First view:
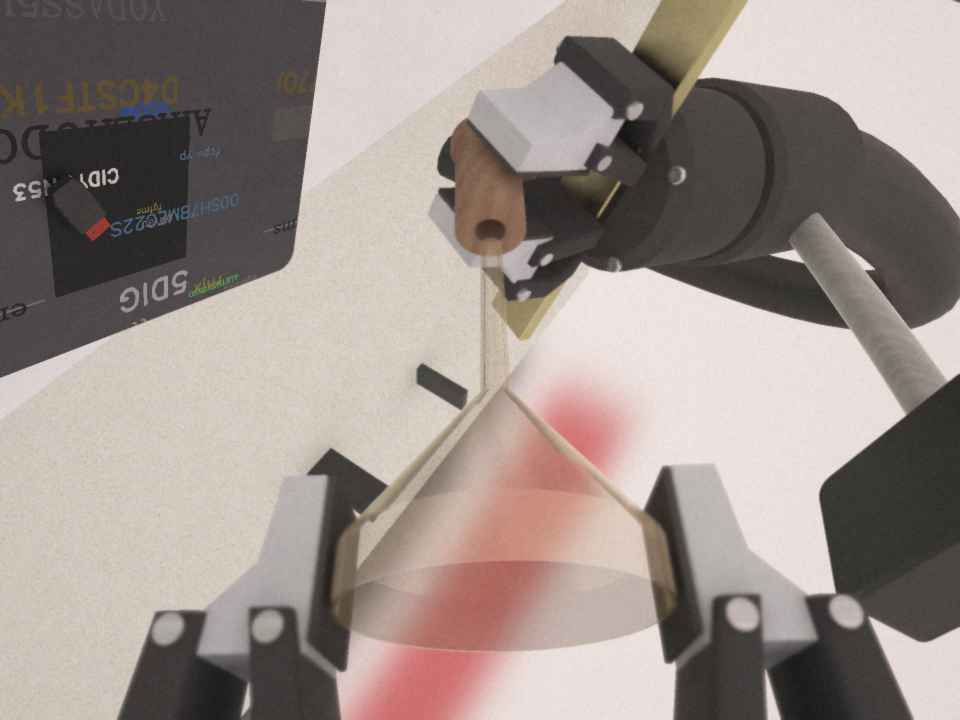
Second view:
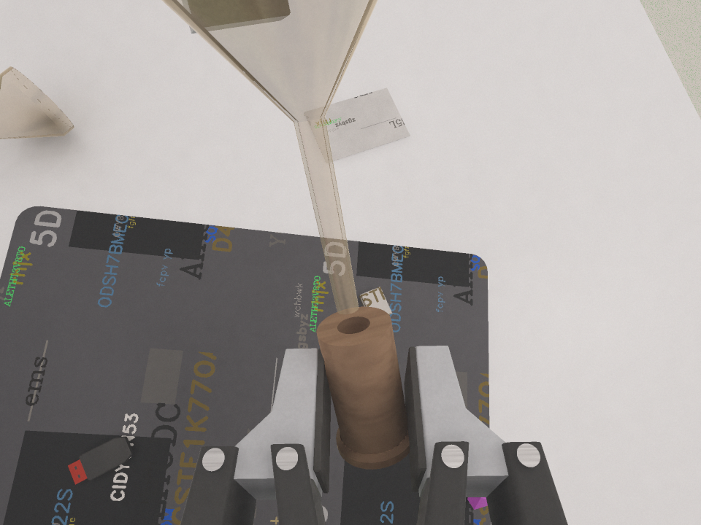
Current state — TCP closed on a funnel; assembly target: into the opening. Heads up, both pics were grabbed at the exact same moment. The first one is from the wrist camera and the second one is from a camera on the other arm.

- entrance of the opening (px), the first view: [490, 230]
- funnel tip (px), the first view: [490, 245]
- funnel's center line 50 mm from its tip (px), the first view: [496, 420]
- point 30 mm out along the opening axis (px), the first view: [493, 324]
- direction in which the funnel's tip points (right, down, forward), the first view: [-0.01, -0.81, 0.58]
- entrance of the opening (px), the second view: [353, 325]
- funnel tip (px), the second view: [347, 309]
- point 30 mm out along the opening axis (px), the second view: [329, 204]
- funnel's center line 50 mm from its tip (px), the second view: [302, 85]
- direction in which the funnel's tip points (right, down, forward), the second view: [0.18, 0.91, 0.37]
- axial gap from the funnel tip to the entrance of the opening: 4.6 mm
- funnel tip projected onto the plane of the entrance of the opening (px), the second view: [351, 325]
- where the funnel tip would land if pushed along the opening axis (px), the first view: [490, 232]
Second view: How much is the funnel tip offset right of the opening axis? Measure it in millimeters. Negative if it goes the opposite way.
-0.6
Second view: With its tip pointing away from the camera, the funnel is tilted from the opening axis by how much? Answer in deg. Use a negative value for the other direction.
0
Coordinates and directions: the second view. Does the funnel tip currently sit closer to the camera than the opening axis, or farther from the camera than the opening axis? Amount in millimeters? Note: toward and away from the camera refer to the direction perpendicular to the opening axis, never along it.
closer, 0.2 mm
